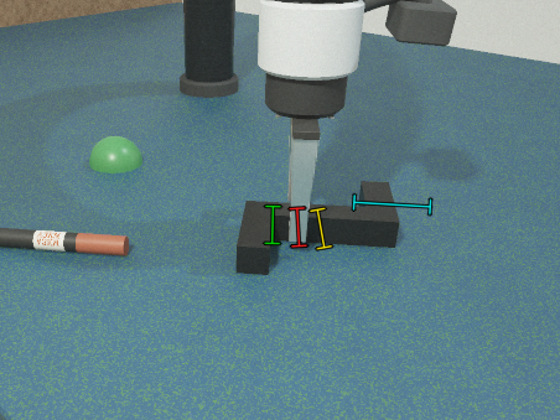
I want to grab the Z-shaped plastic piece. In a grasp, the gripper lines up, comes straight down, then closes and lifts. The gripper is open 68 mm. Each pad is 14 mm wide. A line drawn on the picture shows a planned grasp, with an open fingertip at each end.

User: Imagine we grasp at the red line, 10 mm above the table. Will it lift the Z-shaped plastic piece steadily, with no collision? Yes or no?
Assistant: Yes
